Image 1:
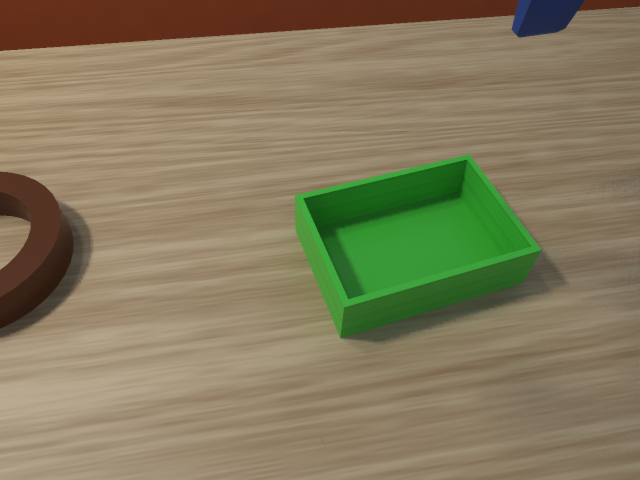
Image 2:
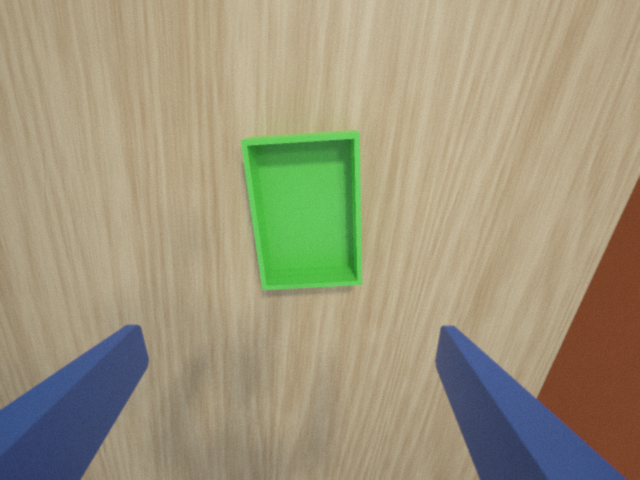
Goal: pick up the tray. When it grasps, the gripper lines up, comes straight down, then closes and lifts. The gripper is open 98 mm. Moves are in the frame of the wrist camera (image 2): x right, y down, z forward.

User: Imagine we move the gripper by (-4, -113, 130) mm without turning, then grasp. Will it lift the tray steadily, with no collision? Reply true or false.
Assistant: true

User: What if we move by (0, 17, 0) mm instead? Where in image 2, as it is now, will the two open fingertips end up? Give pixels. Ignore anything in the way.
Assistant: (145, 394) and (437, 395)

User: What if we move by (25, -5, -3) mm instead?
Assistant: (215, 331) and (516, 332)
